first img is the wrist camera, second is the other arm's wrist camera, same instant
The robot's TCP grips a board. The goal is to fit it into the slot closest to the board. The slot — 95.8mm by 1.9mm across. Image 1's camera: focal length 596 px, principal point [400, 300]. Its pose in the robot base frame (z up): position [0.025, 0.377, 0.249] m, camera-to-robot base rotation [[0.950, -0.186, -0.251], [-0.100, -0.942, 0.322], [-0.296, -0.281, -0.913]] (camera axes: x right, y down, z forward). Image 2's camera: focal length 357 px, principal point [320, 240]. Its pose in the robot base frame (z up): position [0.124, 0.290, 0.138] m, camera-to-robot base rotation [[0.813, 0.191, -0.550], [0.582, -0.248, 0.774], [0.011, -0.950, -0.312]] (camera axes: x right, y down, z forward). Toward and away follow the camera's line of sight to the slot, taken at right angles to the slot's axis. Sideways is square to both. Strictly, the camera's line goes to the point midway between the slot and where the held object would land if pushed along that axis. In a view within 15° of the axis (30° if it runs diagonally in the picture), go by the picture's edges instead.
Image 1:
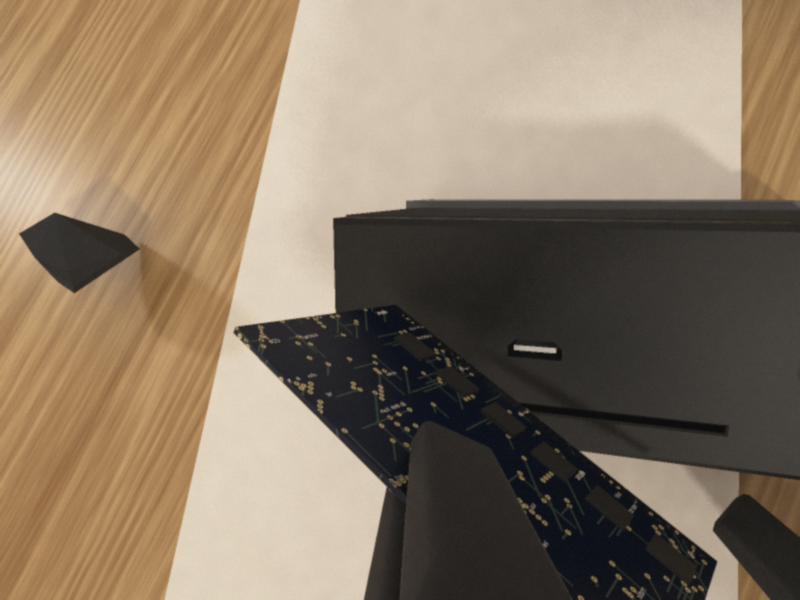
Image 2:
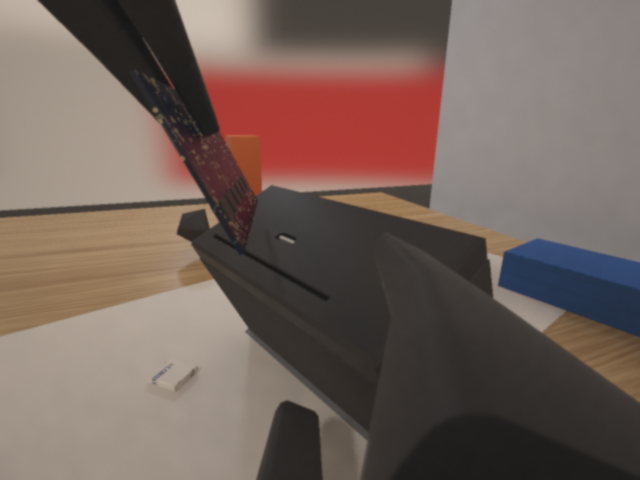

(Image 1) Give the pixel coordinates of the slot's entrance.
[532, 408]
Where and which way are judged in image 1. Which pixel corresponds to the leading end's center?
[531, 416]
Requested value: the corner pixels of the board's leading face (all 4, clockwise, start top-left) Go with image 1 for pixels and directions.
[402, 309], [706, 552], [702, 557], [399, 314]
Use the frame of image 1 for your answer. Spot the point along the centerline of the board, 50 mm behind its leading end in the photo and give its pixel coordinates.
[419, 482]
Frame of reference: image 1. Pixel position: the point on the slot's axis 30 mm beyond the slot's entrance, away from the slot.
[516, 453]
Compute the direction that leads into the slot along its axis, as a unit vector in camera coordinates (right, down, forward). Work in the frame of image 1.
[0.33, -0.17, 0.93]
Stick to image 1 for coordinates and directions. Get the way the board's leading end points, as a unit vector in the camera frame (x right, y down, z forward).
[0.57, -0.07, 0.82]
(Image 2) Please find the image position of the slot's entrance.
[259, 260]
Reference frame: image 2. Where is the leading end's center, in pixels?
[251, 220]
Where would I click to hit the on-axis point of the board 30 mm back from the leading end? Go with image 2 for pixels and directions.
[215, 156]
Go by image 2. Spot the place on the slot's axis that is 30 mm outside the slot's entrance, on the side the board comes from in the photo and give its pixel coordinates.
[228, 206]
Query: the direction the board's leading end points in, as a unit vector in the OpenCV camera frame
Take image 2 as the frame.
[0.44, 0.85, 0.30]
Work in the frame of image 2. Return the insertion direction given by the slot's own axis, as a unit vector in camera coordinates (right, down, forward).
[0.33, 0.77, 0.55]
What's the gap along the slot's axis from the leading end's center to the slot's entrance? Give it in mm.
19.5 mm
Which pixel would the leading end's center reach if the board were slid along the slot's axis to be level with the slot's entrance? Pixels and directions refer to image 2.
[270, 254]
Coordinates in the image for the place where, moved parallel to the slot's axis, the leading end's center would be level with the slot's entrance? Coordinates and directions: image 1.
[540, 391]
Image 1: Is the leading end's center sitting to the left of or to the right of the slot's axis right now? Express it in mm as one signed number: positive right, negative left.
0.5
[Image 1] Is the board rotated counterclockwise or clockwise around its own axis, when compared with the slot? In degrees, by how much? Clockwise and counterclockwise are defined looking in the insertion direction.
clockwise, 29 degrees
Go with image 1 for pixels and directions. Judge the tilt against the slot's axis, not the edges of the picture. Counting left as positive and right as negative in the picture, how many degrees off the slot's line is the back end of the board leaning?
17°
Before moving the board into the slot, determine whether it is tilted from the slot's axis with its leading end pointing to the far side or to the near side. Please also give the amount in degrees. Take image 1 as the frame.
0 degrees
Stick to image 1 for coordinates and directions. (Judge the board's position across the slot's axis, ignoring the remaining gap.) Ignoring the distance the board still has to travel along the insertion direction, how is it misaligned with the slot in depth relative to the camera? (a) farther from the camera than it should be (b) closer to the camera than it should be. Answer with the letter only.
b
